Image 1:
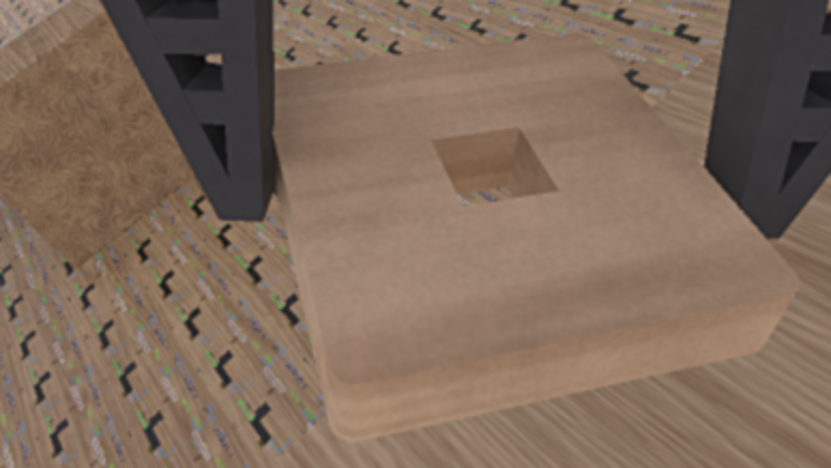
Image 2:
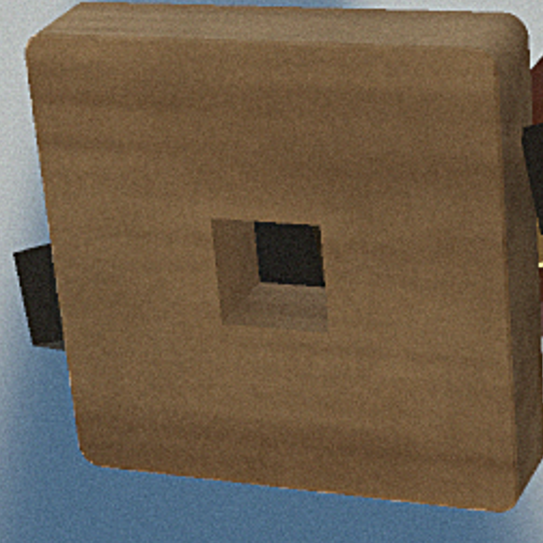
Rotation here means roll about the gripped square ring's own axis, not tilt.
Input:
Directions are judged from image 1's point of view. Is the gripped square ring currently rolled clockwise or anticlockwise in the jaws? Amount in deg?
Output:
anticlockwise, 16°

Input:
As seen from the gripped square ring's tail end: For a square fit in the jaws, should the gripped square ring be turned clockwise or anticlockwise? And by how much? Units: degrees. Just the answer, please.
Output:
clockwise, 16°

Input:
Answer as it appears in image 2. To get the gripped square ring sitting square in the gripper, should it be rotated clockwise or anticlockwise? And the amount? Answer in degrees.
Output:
anticlockwise, 16°

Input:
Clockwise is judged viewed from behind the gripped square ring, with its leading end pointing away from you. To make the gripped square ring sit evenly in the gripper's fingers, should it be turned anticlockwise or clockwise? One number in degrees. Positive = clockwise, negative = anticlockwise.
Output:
16
